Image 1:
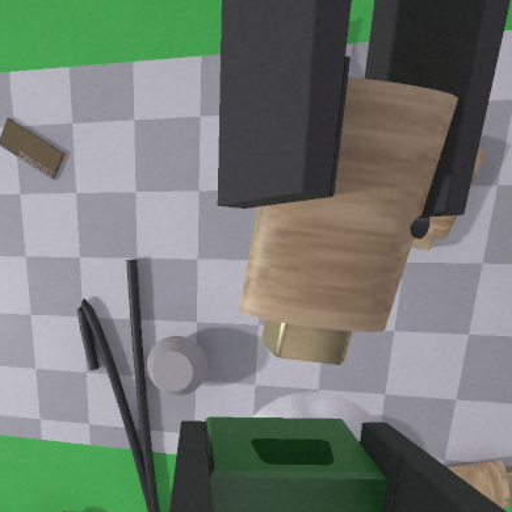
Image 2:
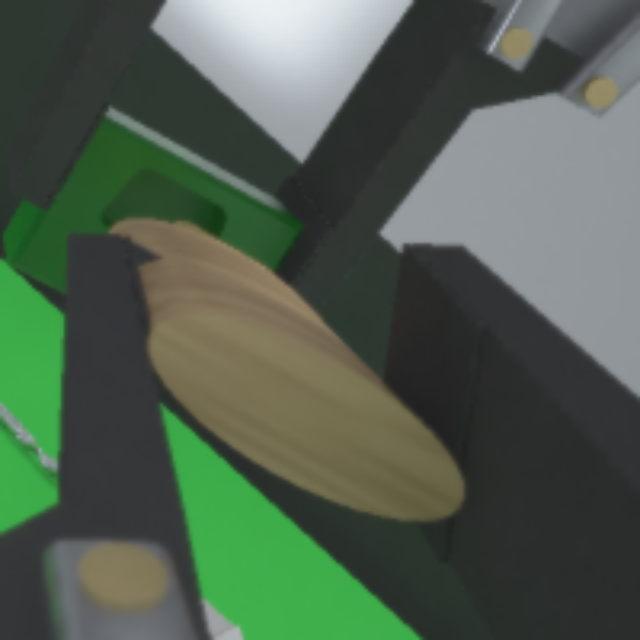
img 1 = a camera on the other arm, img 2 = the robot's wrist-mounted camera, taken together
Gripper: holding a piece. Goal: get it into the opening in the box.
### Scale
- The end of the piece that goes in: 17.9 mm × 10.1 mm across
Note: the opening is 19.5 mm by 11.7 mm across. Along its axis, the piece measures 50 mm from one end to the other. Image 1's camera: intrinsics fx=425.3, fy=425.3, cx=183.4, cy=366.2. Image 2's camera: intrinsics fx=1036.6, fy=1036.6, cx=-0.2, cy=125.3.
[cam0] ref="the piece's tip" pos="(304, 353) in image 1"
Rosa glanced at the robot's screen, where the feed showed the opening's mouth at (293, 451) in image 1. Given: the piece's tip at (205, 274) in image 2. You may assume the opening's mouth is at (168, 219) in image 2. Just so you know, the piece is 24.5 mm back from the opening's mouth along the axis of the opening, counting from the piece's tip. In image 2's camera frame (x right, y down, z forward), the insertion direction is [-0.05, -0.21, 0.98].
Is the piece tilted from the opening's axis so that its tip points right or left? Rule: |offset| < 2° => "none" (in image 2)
Right
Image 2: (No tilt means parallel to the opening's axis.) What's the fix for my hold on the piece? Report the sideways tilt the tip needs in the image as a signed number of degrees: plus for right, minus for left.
-4°
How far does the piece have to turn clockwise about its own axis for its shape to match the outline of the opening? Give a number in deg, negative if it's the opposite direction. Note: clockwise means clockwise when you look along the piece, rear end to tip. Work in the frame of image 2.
0
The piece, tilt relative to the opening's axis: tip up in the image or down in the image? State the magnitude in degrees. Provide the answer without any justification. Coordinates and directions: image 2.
6° down
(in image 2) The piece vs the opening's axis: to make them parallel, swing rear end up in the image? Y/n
No
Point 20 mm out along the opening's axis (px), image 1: (302, 372)
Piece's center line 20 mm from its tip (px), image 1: (326, 261)
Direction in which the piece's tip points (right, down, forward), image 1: [-0.12, 0.91, 0.39]
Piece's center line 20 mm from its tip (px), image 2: (236, 318)
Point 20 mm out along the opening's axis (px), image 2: (197, 262)
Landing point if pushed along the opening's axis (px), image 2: (168, 219)
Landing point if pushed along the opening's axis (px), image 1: (293, 451)
